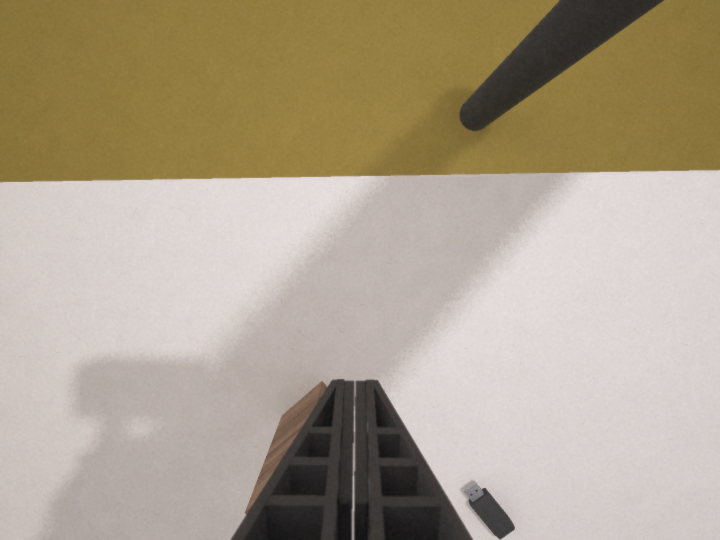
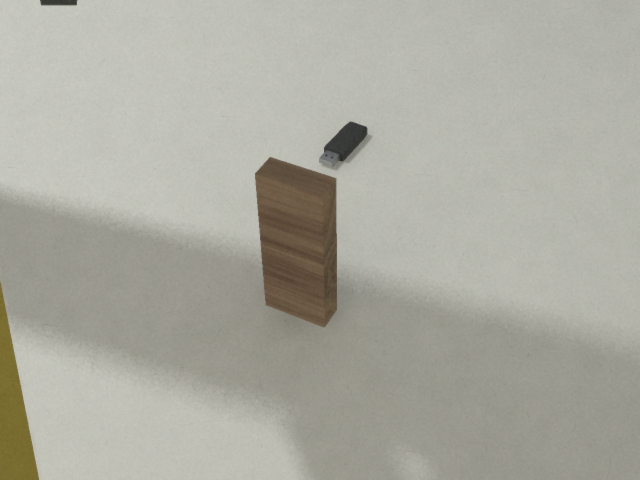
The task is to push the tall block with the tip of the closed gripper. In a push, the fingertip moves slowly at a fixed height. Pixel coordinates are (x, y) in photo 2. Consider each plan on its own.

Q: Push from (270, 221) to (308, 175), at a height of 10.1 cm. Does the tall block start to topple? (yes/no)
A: yes

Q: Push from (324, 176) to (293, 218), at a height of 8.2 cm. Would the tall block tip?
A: Yes.
